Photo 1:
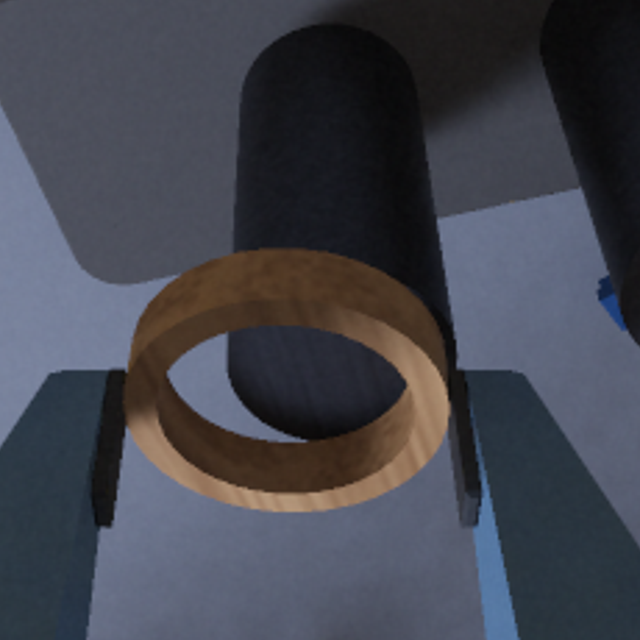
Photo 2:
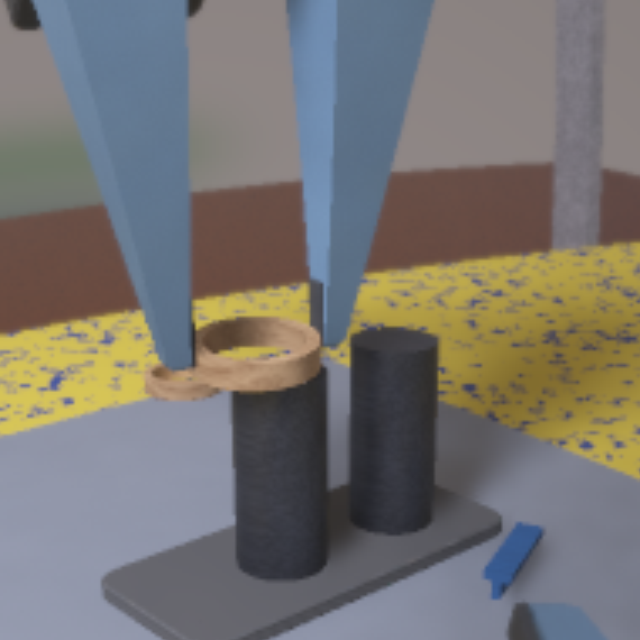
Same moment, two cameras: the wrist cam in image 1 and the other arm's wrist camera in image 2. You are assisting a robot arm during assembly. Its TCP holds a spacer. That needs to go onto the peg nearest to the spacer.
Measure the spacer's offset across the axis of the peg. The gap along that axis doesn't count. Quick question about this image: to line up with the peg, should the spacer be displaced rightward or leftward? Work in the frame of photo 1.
It should be displaced rightward.
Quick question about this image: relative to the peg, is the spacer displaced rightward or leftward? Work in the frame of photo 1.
It's displaced leftward.
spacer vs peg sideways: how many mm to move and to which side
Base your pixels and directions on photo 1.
5.8 mm, right
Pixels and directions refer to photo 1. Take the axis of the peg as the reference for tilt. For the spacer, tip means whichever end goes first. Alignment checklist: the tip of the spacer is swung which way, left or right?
right
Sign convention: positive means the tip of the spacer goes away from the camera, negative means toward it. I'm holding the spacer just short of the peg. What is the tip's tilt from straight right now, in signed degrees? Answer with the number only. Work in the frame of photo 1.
-5
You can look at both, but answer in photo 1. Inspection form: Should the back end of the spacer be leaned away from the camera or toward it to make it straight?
The back end should be leaned 5° toward the camera.
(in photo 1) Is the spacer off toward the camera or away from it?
toward
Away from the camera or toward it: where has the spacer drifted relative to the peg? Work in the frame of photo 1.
Toward it
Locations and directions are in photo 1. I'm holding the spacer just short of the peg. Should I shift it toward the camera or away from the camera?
I should shift it away from the camera.
